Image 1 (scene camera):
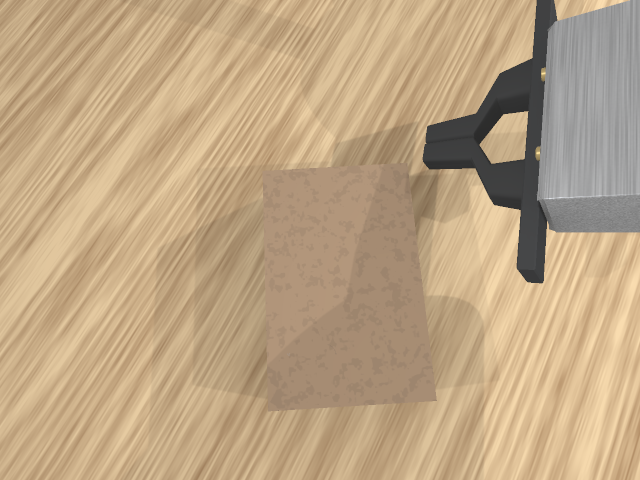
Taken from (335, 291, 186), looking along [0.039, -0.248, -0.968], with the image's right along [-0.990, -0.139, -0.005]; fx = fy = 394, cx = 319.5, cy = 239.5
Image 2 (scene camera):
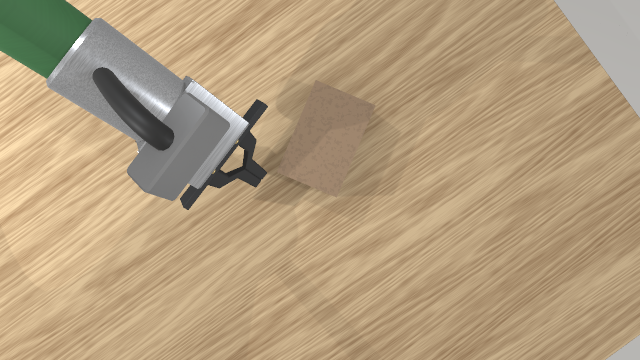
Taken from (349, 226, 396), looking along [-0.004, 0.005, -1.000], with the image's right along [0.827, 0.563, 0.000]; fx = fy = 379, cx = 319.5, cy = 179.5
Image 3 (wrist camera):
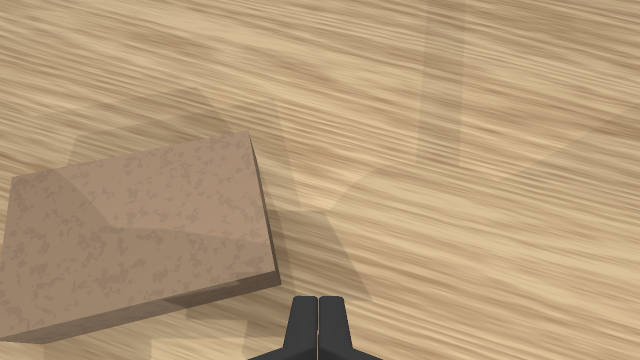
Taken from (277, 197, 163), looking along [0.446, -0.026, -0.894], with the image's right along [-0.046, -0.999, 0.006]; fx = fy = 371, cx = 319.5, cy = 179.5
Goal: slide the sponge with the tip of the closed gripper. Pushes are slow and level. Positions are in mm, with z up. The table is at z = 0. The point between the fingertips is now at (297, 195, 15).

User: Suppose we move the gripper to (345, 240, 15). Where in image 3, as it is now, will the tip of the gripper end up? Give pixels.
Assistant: (211, 195)

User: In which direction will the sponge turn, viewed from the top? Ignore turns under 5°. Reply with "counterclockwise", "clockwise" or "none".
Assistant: counterclockwise
